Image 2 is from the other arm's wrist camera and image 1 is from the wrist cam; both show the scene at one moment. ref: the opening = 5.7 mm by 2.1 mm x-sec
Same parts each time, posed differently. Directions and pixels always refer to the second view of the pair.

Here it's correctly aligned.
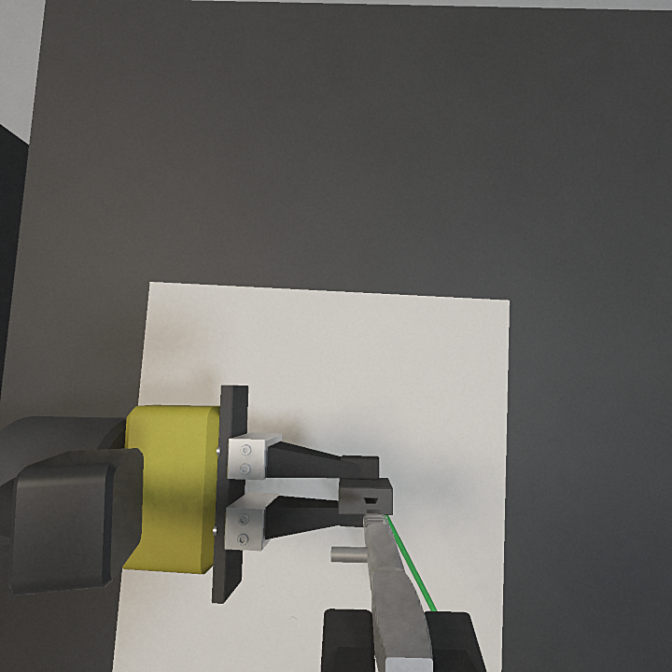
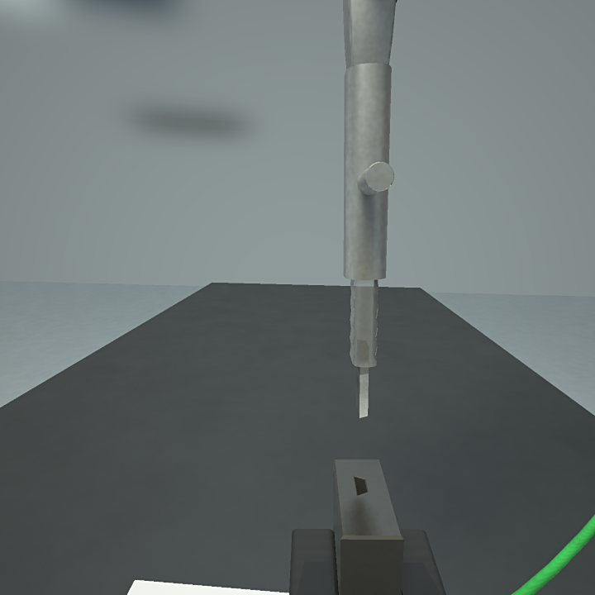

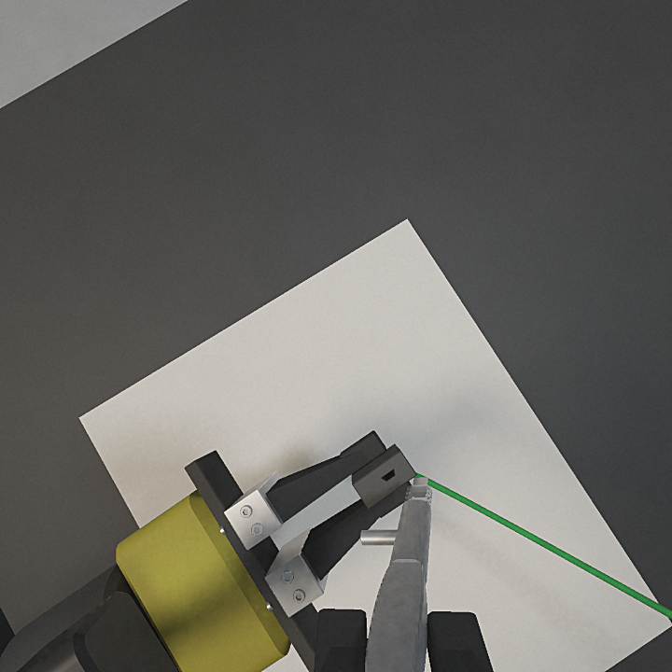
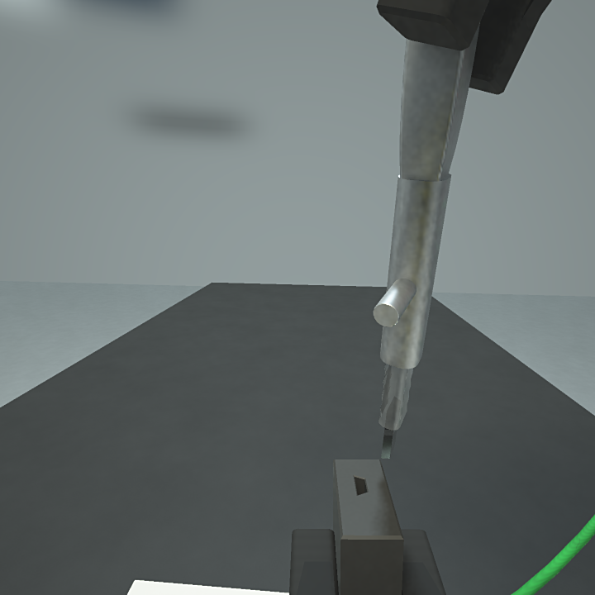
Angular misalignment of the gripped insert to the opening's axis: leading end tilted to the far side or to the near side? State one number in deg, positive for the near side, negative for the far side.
-15

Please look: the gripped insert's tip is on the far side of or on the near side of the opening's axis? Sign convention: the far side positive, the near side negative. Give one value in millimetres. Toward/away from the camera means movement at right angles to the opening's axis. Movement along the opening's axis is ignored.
10.2

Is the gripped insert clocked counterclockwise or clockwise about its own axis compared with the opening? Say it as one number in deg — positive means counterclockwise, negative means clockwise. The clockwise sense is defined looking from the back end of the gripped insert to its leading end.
-28
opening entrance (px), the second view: [360, 484]
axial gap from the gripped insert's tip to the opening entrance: 1.6 mm

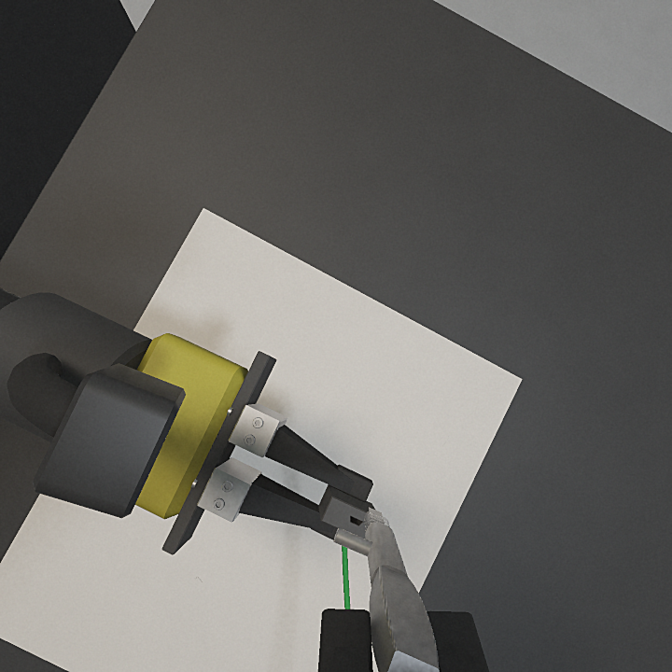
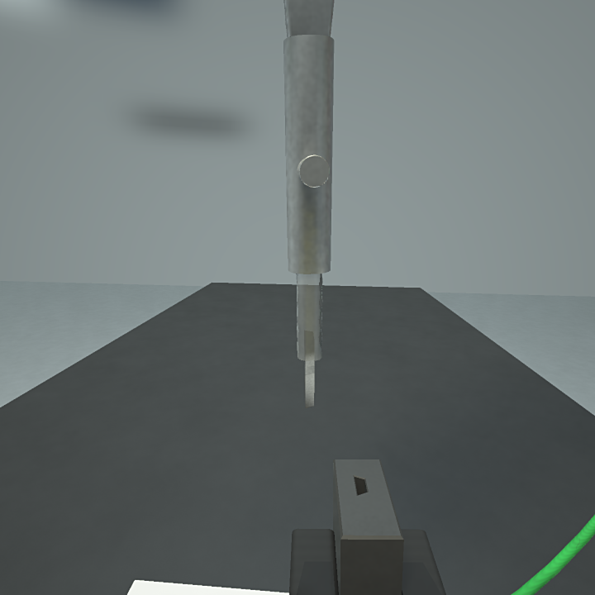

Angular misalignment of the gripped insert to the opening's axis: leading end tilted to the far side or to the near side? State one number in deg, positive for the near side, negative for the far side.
-7

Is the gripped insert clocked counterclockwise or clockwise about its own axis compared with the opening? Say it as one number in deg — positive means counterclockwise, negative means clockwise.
3
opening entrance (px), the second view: [360, 484]
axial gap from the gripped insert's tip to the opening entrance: 18.6 mm
